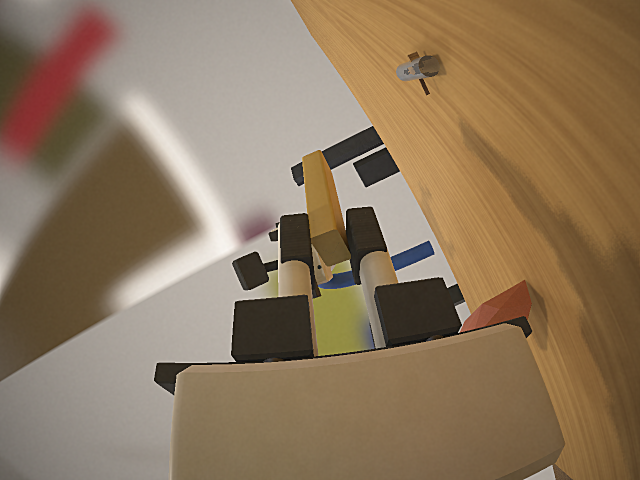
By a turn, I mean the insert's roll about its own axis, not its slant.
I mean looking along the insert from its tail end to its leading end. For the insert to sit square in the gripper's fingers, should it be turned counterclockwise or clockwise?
Clockwise
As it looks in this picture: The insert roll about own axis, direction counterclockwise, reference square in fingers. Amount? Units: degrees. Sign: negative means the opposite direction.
+20
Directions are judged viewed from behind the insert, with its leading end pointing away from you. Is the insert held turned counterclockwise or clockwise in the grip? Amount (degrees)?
Counterclockwise, 20°
